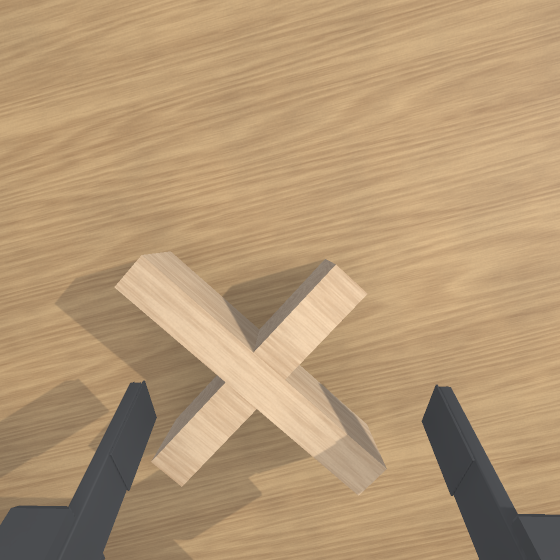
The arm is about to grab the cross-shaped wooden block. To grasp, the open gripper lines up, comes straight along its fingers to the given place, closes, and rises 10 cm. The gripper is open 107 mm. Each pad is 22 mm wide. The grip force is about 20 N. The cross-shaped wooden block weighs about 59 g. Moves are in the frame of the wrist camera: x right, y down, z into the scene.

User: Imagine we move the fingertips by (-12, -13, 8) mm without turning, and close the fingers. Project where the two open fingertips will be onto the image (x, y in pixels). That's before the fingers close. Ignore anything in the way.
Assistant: (129, 360) and (389, 363)

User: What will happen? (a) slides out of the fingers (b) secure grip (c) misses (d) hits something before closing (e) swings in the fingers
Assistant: b

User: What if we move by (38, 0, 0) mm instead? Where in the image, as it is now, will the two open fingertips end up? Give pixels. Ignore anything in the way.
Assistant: (249, 399) and (526, 403)
